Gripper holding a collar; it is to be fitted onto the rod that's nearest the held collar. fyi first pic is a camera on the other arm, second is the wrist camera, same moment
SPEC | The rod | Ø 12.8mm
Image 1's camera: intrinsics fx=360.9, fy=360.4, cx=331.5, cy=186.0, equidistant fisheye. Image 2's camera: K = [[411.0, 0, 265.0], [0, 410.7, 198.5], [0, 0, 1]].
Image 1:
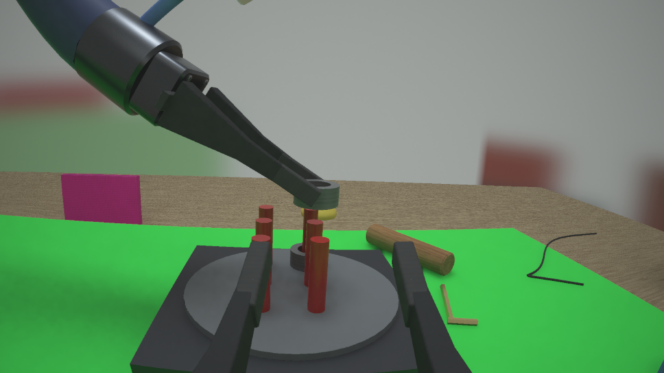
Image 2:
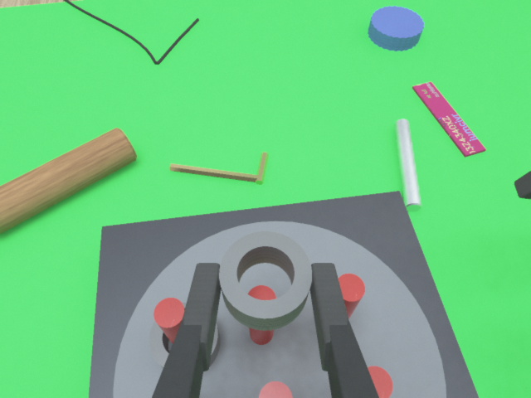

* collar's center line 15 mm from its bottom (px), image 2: (265, 272)
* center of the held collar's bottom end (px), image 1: (315, 203)
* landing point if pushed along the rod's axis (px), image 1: (314, 222)
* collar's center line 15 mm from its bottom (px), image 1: (316, 184)

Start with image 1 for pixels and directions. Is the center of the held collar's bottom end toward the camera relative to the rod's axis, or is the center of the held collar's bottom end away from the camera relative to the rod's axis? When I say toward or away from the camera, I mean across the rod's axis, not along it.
toward

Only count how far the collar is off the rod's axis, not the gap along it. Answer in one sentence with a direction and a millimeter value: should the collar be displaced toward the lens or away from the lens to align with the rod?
It should be displaced 1.5 mm away from the lens.
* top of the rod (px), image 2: (261, 299)
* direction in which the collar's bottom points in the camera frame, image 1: [-0.07, 0.98, 0.21]
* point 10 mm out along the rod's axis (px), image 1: (315, 209)
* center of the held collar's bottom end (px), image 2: (265, 287)
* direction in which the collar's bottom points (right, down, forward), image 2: [-0.01, 0.54, 0.84]
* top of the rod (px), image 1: (315, 221)
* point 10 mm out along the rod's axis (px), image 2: (261, 291)

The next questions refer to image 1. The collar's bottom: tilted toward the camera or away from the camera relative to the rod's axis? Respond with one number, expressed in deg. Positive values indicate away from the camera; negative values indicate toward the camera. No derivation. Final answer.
0
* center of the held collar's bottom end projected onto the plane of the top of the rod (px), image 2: (264, 299)

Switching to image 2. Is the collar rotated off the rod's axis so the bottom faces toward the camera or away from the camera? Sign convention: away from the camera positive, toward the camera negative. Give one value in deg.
0
